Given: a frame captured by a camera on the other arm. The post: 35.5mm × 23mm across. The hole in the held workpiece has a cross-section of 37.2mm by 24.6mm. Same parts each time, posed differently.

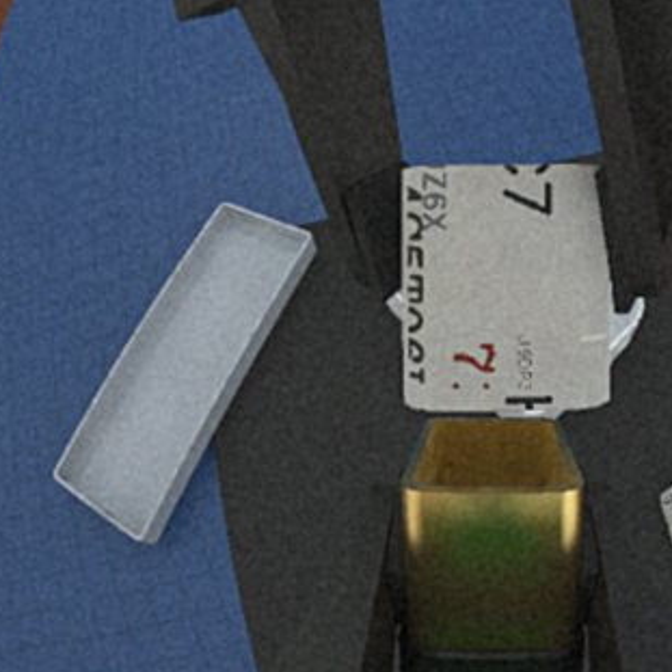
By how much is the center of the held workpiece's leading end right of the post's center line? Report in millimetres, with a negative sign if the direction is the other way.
2

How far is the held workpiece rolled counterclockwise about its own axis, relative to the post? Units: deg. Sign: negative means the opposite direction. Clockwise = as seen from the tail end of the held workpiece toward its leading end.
1

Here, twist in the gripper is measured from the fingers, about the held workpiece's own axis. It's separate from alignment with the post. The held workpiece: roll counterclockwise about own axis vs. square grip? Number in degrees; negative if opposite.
30

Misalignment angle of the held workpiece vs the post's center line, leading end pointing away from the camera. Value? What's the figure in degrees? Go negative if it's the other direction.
0
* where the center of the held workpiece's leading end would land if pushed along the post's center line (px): (503, 437)

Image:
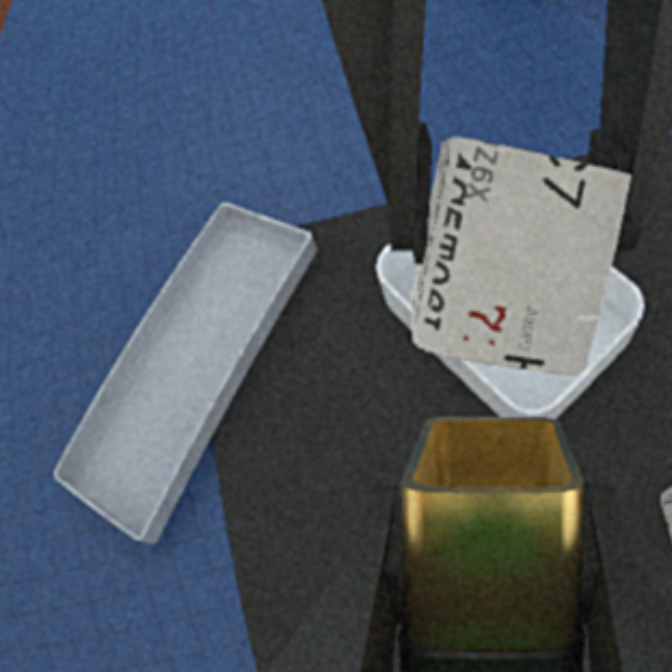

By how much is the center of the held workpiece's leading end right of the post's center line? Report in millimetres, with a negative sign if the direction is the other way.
-1

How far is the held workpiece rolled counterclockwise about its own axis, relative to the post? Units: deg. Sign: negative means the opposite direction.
9

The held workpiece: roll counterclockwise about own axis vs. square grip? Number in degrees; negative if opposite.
-2

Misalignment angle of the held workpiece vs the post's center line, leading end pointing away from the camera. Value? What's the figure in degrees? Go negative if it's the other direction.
8
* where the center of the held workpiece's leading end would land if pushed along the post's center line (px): (488, 417)
